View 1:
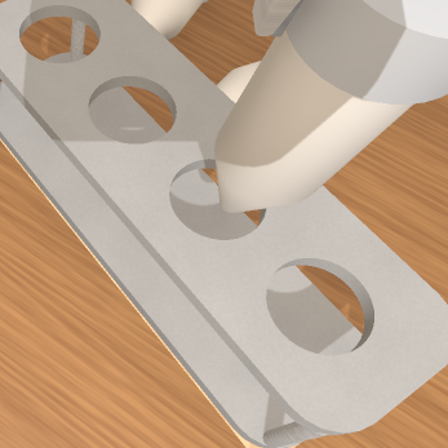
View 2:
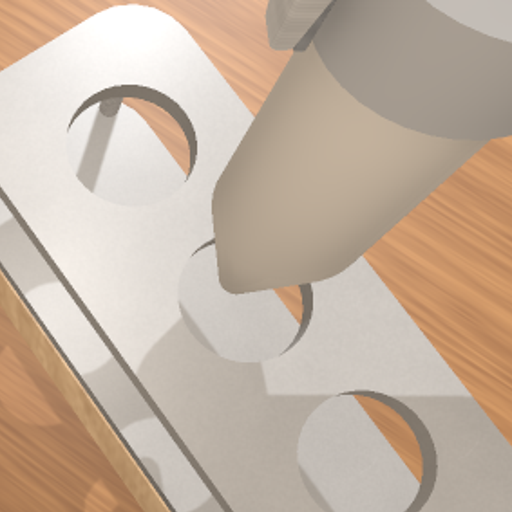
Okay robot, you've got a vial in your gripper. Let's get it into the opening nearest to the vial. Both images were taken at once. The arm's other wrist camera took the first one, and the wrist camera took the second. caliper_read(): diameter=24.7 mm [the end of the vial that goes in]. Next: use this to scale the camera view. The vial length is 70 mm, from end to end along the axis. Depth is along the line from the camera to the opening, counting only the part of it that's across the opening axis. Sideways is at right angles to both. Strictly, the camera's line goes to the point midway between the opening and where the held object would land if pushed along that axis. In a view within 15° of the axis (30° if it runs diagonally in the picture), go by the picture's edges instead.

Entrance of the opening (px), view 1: [217, 198]
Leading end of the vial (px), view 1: [231, 202]
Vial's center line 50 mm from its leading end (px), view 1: [348, 60]
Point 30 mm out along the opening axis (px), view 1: [265, 115]
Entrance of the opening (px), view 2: [245, 296]
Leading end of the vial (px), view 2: [235, 279]
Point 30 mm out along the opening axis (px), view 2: [330, 228]
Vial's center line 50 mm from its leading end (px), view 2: [399, 79]
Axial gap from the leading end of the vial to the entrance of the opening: 1.9 mm
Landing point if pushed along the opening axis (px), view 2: [231, 283]
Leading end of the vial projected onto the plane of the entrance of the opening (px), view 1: [228, 206]
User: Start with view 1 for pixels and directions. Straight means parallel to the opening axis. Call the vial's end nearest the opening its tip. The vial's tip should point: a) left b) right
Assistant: b
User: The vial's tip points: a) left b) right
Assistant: a
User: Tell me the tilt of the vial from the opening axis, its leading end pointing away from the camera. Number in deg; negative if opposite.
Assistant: 6
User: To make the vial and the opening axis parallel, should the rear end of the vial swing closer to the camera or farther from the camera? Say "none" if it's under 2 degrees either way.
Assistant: Farther
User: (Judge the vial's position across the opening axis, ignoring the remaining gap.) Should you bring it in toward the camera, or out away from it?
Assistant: Out away from it
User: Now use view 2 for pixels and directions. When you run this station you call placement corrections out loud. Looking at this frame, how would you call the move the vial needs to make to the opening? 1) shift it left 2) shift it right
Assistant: 2
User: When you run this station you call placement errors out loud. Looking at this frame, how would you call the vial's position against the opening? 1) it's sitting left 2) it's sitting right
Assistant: 1
